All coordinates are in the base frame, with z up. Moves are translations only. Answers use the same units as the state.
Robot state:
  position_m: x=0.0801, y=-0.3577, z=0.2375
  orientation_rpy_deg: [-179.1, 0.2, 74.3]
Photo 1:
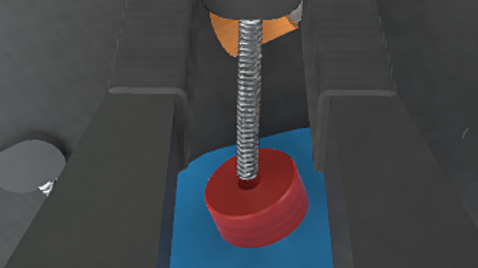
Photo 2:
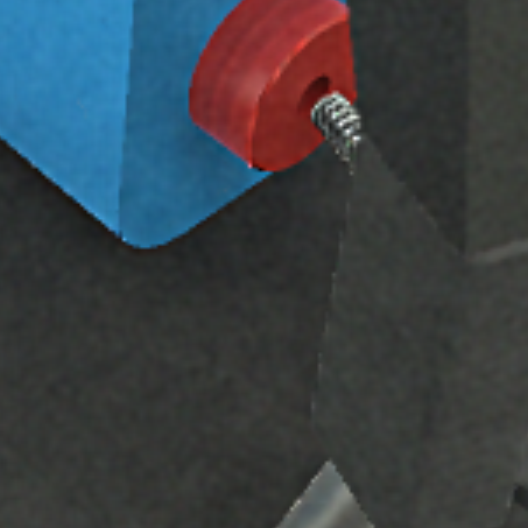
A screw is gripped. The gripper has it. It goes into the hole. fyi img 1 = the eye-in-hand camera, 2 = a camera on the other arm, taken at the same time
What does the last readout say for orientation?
[-179.1, 0.2, 74.3]

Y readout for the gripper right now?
-0.3577 m
